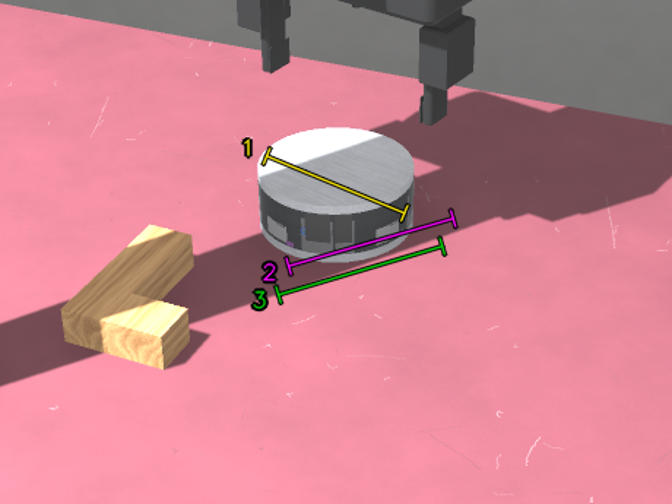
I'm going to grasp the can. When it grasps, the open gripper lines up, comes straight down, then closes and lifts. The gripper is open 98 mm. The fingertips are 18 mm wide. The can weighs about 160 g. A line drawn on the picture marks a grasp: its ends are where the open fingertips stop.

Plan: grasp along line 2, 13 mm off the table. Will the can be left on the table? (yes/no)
yes
